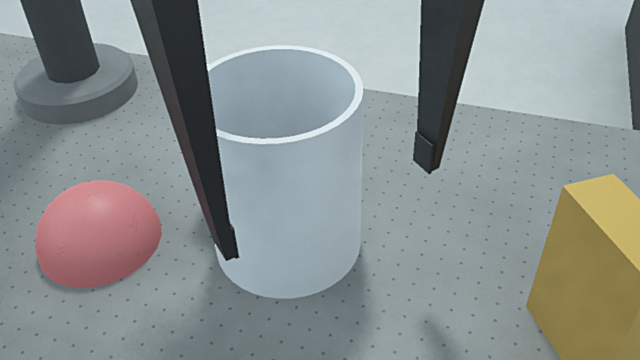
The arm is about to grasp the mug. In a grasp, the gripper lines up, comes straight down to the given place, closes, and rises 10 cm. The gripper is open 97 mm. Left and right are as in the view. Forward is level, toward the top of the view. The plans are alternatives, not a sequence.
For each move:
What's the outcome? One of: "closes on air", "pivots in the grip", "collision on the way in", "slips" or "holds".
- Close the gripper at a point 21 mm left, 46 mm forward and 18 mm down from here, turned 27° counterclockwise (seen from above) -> holds
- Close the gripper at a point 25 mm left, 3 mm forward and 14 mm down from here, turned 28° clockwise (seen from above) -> slips
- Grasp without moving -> closes on air
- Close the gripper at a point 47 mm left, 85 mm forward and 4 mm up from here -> holds
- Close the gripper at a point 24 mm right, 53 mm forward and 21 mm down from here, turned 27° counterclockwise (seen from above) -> collision on the way in
